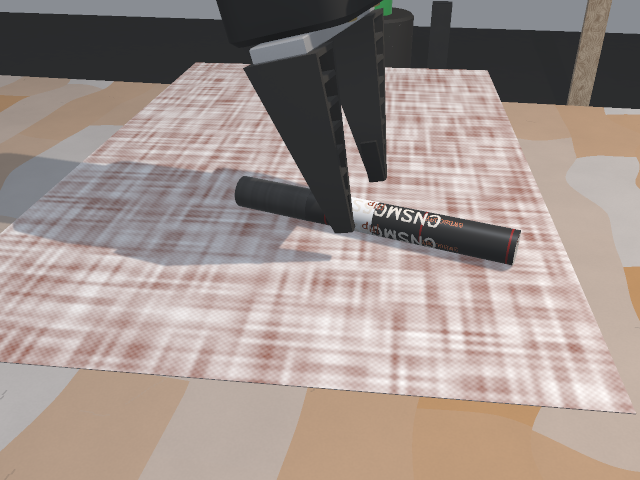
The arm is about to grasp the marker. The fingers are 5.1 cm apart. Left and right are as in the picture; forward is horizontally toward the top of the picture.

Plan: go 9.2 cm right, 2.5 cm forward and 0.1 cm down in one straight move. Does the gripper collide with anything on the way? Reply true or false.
true
